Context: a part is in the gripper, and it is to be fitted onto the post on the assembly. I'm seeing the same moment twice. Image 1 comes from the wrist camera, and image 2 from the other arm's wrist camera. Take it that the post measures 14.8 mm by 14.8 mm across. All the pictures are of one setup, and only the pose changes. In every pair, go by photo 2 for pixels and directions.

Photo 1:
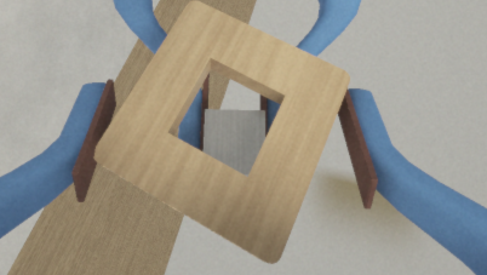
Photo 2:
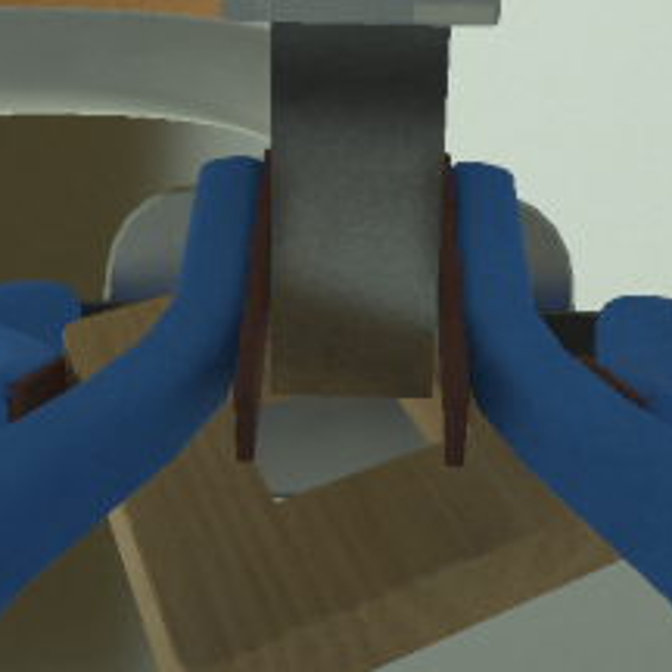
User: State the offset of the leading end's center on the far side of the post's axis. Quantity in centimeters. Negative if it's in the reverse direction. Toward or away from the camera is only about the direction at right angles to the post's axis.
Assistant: -0.35
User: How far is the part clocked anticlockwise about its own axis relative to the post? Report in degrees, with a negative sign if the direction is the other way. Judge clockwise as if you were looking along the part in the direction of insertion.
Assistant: -26

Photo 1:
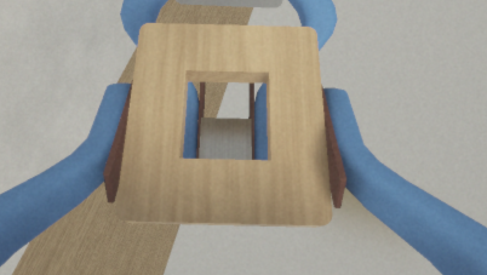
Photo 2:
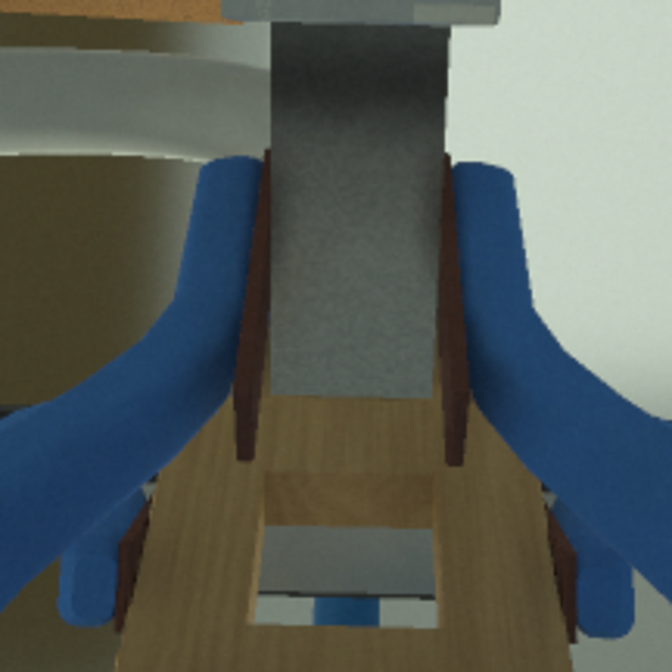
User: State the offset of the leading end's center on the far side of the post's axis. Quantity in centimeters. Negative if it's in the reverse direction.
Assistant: 0.00
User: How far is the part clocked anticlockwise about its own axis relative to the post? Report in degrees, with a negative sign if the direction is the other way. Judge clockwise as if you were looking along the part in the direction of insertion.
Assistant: 0

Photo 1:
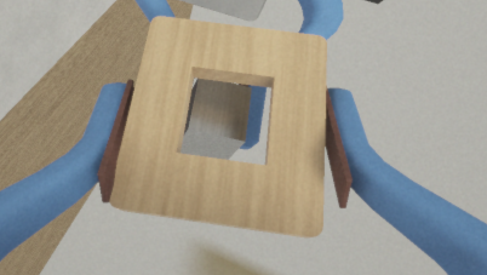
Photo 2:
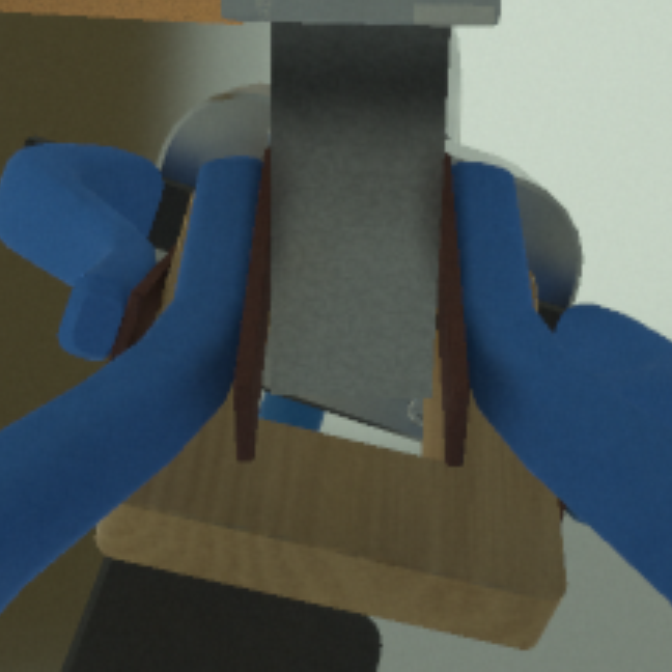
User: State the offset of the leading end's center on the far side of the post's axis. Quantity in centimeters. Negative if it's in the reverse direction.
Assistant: +0.68
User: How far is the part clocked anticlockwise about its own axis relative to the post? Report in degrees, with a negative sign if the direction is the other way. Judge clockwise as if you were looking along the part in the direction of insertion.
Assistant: +2

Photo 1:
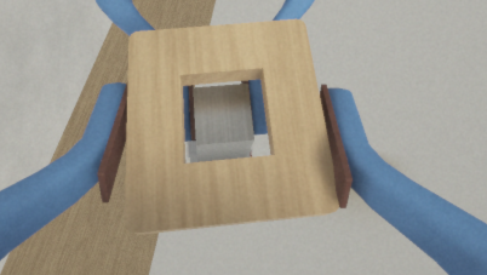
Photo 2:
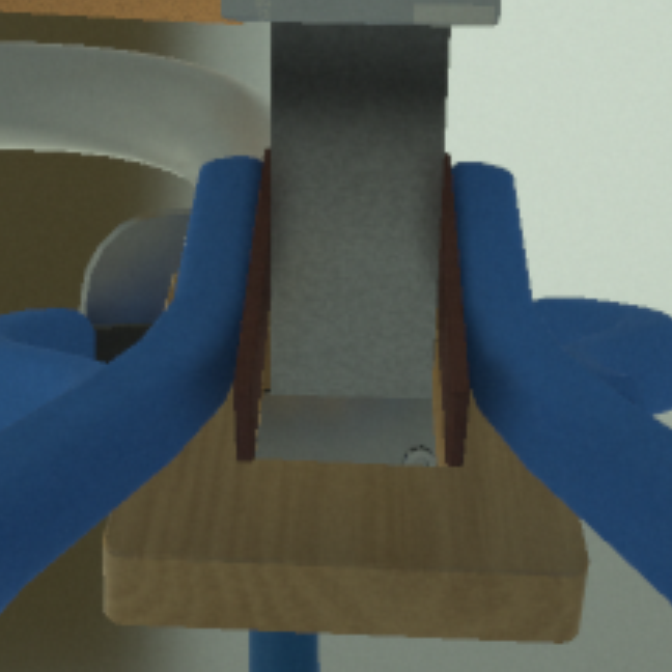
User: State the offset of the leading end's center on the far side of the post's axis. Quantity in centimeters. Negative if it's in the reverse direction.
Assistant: +0.45
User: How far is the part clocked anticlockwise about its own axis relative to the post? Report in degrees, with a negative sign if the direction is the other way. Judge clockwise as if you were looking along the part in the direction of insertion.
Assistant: 0
